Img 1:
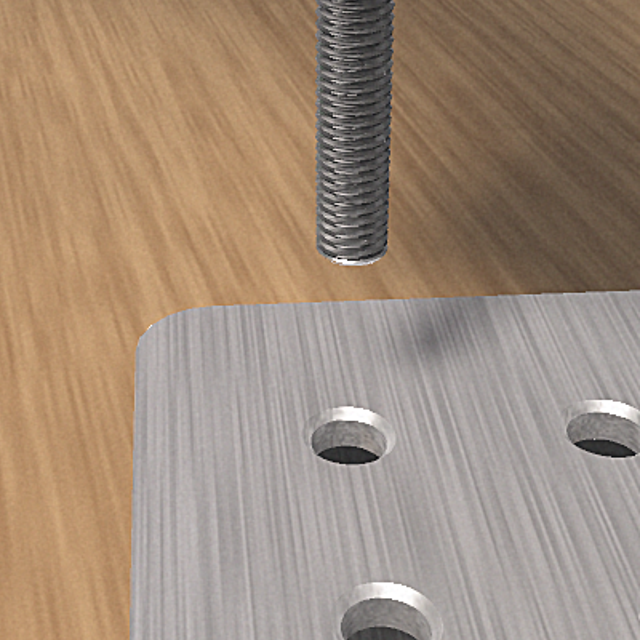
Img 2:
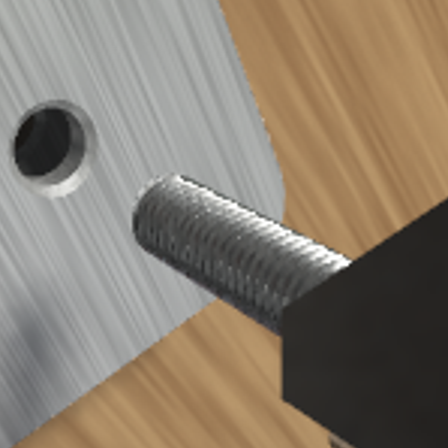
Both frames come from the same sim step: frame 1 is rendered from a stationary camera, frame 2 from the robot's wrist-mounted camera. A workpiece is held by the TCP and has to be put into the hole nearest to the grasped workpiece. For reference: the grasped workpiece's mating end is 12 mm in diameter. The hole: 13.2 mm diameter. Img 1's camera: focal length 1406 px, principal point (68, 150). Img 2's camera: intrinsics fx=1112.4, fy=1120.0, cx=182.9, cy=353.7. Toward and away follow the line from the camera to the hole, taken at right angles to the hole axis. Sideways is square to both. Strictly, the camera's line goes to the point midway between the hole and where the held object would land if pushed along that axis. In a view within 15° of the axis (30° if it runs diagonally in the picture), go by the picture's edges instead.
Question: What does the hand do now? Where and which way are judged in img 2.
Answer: It's lined up and straight, so slide it straight in.
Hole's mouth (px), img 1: (348, 435)
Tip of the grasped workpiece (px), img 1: (351, 248)
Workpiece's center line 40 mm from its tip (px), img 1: (354, 21)
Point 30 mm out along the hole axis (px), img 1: (350, 290)
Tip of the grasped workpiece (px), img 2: (166, 214)
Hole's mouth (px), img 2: (54, 149)
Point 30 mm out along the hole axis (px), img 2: (139, 198)
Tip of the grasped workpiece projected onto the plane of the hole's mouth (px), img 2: (53, 149)
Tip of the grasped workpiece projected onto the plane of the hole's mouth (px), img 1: (349, 435)
